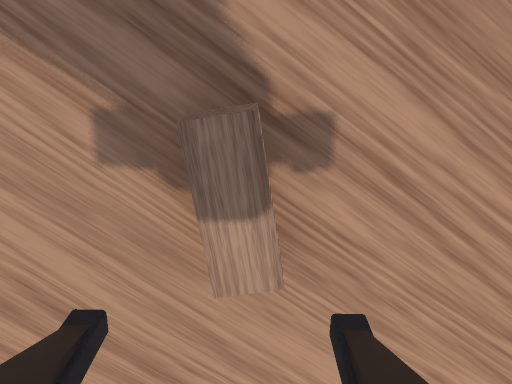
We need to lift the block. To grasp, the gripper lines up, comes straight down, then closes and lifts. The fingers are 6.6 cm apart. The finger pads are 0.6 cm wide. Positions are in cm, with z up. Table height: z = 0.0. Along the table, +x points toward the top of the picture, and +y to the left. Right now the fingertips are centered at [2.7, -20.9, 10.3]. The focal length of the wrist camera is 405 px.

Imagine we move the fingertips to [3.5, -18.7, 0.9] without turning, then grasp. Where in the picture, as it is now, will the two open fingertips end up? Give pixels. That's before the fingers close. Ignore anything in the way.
[128, 192] and [257, 194]

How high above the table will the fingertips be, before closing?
0.9 cm

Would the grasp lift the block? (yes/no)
no

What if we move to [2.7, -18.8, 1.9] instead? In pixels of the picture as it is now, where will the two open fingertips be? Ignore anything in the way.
[125, 213] and [259, 215]

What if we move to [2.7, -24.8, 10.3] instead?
[241, 321] and [462, 325]
